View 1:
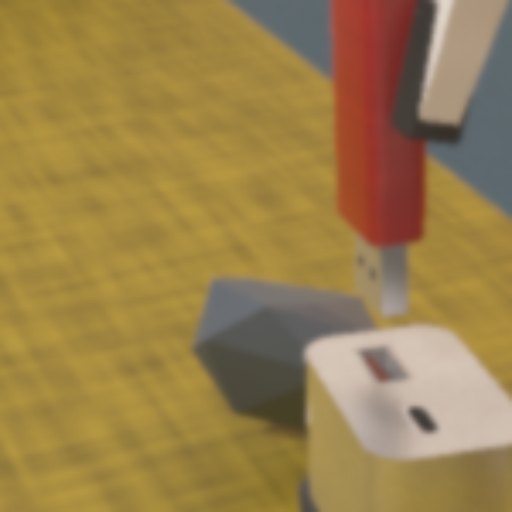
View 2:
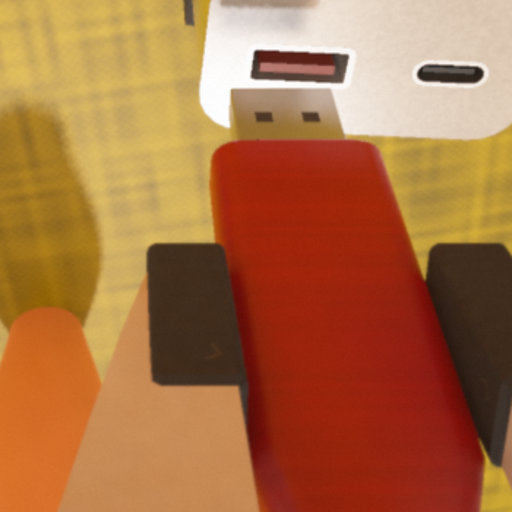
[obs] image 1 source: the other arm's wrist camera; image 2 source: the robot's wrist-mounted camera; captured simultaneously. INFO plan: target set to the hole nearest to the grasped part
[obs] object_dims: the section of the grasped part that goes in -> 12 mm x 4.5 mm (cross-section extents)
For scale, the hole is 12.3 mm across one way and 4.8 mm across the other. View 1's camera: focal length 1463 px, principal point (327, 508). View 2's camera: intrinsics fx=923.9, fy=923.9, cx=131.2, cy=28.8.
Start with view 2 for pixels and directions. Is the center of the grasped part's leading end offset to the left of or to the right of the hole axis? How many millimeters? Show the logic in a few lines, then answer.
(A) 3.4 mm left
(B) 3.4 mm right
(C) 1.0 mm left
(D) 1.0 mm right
Tip at (278, 101), hole at (299, 66)
Gap along the axis ≈ 9.0 mm
Pushed straight in, it lands at (270, 59)
Its miss has a component of 26.7 px left
Scale that way ≈ 7.93 px/mm
Offset = 26.7 / 7.93 = 3.4 mm
Final answer: A
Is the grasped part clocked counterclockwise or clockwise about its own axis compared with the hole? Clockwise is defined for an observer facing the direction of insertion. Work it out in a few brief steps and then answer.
Across its tip, its midline runs from (228, 101) to (329, 101)
Matched to the hole, that would run from (228, 99) to (329, 103)
So it's rolled about 3° counterclockwise
Final answer: counterclockwise
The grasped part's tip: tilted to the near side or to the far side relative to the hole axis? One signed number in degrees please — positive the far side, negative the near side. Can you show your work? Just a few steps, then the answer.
If it were straight, the grasped part would be seen about 37° from end-on
It's seen about 38° from end-on
Its rear end leans 38 - 37 = 1° to the far side, so its tip points to the near side
Final answer: -1
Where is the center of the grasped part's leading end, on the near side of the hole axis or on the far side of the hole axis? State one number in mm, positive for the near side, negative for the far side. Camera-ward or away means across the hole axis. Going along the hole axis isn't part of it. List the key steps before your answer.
View 2: tip at (278, 101), hole at (299, 66)
View 1: tip at (381, 300), hole at (382, 364)
Let g be the gap along the axis, d the offset away from view 2's camera, and s the offset to the right in view 2
s ≈ -3.4 mm
In view 2 it looks 3.5 mm out along the axis: 0.58 g + 0.81 d + 0.02 s = 3.5
In view 1 it looks 9.8 mm out along the axis: 0.9 g - 0.25 d - 0.35 s = 9.8
Solving: g = 9.0 mm, d = -2.0 mm
Final answer: +2.0
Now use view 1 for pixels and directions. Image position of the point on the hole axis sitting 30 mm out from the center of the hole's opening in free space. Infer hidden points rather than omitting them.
(383, 175)
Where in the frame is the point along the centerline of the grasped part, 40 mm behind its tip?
(378, 35)
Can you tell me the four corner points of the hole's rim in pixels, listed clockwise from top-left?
(357, 350), (385, 346), (410, 378), (379, 382)
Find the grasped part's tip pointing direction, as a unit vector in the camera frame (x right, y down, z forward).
[0.03, 0.85, 0.53]
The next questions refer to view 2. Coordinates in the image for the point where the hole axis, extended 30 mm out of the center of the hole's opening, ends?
(341, 235)
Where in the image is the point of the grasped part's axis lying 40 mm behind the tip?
(343, 397)
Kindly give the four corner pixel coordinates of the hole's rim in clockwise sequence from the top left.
(253, 48), (350, 53), (343, 84), (249, 79)
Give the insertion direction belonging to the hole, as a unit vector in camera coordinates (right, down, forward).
[0.01, -0.53, 0.85]
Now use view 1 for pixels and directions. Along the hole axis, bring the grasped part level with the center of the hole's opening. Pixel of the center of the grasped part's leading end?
(381, 353)
